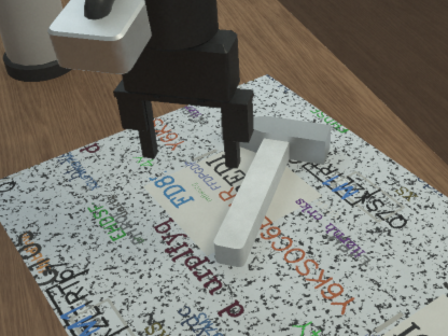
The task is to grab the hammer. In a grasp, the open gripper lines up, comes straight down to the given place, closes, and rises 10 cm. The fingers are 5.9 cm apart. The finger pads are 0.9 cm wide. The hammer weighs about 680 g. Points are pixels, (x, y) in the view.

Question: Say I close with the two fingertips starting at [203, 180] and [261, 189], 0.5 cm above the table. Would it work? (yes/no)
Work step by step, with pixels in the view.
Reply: Way in: a finger hits the hammer at [262, 174].
Answer: no
